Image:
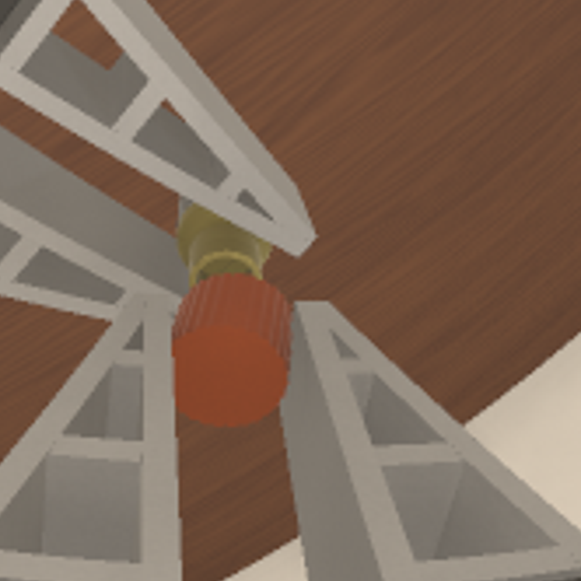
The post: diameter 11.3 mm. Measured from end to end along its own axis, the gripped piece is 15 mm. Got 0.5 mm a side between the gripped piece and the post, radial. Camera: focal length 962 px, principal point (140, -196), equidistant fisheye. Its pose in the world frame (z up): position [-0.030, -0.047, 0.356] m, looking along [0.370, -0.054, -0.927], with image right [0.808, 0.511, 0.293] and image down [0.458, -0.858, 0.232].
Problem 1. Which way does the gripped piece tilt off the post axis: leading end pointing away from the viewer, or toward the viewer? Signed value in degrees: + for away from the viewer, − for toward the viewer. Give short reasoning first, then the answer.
If it were straight, the gripped piece would be seen about 32° from end-on
It's seen about 31° from end-on
Its back end leans 32 - 31 = 1° toward the viewer, so its leading end points away from the viewer
Final answer: 1
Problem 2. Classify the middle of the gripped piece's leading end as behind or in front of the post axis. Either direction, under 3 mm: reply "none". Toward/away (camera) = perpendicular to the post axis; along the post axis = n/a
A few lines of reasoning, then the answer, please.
Leading end at (235, 322), post at (225, 282)
Gap along the axis ≈ 9.8 mm
Pushed straight on, it lands at (234, 290)
Its miss has a component of 7.6 px away from the viewer
Scale that way ≈ 5.41 px/mm
Offset = 7.6 / 5.41 = 1.4 mm
Final answer: none
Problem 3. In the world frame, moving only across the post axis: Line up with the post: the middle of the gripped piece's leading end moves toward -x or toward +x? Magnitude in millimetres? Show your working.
Move to the right ≈ -1.3 mm, along [0.75, 0.56, 0.34]
Move away from the viewer ≈ -1.4 mm, along [0.51, -0.83, 0.23]
x: -1.3 × 0.75 + -1.4 × 0.51 = -1.7 mm
Final answer: 1.7 mm -x
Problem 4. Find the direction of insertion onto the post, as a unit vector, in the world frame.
[0.41, 0.00, -0.91]
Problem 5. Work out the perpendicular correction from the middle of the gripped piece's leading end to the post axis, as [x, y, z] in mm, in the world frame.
[-1.7, 0.5, -0.8]
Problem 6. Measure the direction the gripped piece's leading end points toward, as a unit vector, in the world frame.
[0.52, 0.05, -0.85]
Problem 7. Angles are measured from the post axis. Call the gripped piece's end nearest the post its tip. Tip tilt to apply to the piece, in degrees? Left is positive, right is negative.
+7°
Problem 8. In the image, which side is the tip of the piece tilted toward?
Right
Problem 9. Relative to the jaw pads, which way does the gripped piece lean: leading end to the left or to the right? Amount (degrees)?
10° right
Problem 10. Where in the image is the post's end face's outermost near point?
(224, 251)
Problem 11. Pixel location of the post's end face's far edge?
(226, 312)
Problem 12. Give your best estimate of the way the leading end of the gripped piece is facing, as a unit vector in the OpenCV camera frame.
[0.19, 0.00, 0.98]
